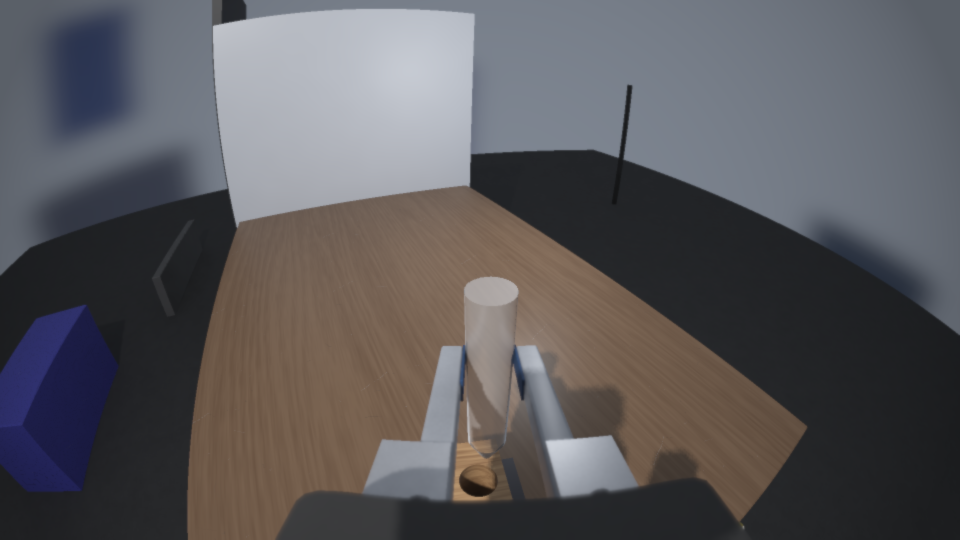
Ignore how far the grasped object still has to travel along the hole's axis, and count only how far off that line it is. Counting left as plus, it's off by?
-4.1 mm
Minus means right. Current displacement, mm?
-4.1 mm
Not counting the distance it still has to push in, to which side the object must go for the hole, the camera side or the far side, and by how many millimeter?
To the camera side, 5.6 mm.
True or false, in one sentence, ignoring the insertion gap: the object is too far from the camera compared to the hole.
True, it is too far from the camera.
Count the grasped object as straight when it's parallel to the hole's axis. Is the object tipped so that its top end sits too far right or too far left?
left
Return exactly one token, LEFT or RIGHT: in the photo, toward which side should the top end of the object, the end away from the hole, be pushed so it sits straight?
RIGHT
